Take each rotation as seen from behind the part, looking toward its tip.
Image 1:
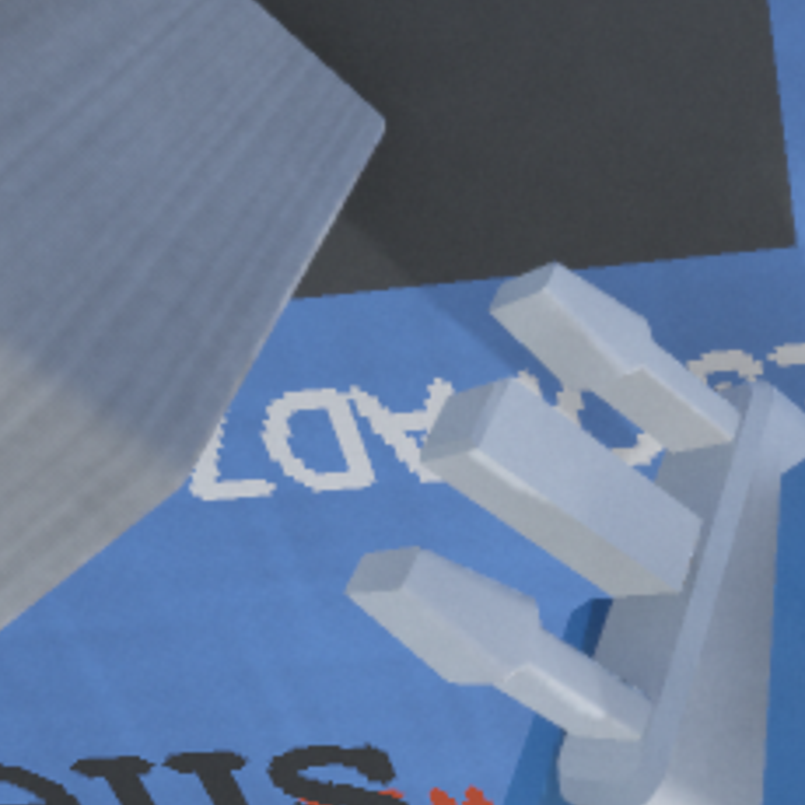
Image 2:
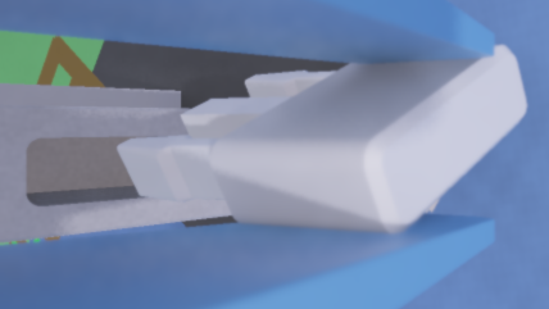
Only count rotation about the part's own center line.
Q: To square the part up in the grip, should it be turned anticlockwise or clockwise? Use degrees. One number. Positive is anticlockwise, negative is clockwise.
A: -26

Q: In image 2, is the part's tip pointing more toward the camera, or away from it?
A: away

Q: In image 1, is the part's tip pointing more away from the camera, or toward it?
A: toward

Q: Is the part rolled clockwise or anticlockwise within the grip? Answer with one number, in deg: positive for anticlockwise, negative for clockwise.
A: 26
